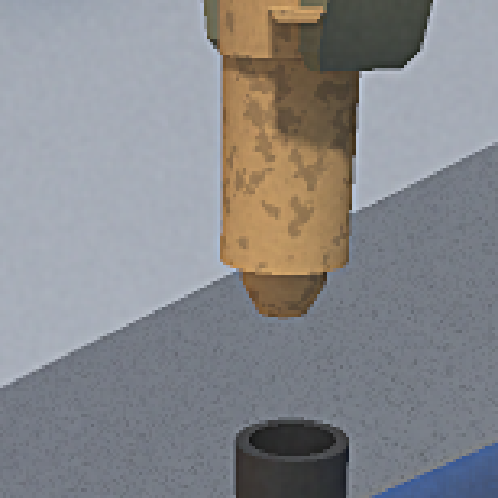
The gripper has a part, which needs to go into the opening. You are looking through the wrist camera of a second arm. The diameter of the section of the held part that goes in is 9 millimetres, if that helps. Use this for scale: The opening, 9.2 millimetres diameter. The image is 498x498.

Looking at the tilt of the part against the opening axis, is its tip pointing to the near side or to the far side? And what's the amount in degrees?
1.3° to the near side
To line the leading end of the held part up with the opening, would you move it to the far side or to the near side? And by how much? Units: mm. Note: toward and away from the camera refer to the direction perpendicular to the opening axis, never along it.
8 mm to the near side
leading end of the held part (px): (282, 311)
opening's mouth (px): (292, 439)
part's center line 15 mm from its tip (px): (287, 161)
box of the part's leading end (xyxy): [258, 305, 307, 317]
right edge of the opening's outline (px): (335, 439)
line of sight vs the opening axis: 68.3°
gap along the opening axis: 11 mm
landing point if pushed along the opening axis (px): (280, 411)
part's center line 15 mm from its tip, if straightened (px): (285, 162)
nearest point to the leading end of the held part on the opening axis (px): (294, 334)
